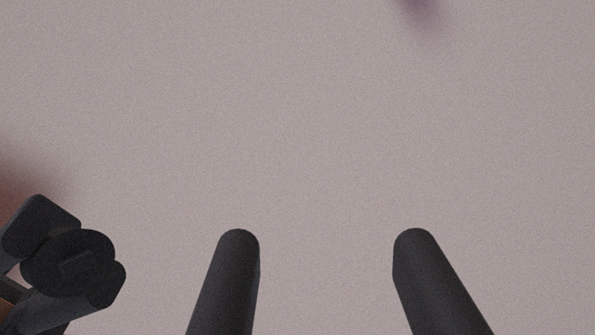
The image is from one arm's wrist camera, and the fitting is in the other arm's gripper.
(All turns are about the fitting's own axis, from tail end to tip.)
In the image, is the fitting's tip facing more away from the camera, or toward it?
Toward
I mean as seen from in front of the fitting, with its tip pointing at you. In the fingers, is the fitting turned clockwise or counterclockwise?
Clockwise
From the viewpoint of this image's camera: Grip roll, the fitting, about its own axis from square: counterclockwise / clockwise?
Clockwise
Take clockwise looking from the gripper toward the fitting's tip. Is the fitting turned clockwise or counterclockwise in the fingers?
Counterclockwise
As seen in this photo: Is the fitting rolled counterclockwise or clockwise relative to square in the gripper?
Clockwise
